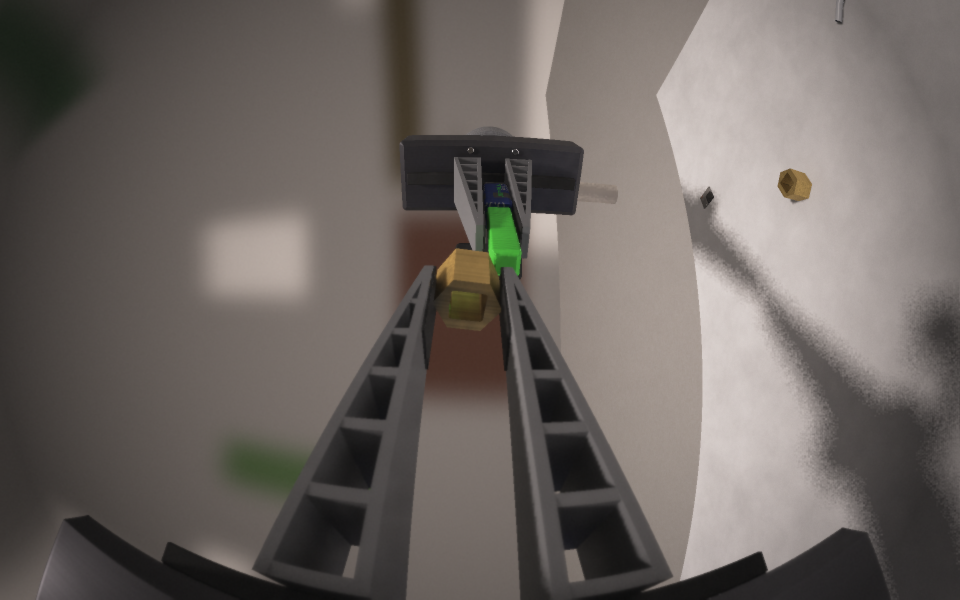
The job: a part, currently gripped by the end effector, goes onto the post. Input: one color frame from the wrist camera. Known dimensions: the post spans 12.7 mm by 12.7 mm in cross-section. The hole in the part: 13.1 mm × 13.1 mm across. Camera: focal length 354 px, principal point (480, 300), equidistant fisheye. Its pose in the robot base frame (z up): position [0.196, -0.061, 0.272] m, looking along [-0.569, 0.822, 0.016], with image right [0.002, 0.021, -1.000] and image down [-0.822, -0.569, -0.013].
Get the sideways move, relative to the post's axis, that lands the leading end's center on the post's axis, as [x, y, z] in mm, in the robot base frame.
[1.4, 0.5, -15.9]

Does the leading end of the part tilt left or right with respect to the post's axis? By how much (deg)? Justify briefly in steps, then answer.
Leading end at (468, 273)
20 mm back along its center line: (467, 302)
If it were straight, that would be at (467, 300)
The difference has a component of 0.2 px left
At about 2.7 px/mm, that's 0.2 / 2.7 = 0.1 mm
Its tail end leans asin(0.1 / 20) = 0° that way
So: 0 degrees

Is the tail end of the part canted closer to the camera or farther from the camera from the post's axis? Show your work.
If it were straight, the part would be seen about 30° from end-on
It's seen about 34° from end-on
Its tail end leans 34 - 30 = 4° farther from the camera, so its leading end points closer to the camera
So: farther

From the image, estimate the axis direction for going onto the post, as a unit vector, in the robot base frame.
[0.00, 1.00, 0.03]

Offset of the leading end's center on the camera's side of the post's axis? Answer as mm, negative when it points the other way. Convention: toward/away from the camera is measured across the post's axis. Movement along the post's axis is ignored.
-0.4

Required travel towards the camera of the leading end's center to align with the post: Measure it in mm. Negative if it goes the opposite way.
0.4

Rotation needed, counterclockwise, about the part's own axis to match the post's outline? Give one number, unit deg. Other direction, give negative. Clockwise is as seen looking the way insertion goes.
7
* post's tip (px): (506, 265)
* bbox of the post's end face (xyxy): [493, 254, 519, 276]

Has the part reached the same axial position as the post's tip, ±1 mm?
no
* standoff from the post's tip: 4.0 mm
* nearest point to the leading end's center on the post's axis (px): (506, 270)
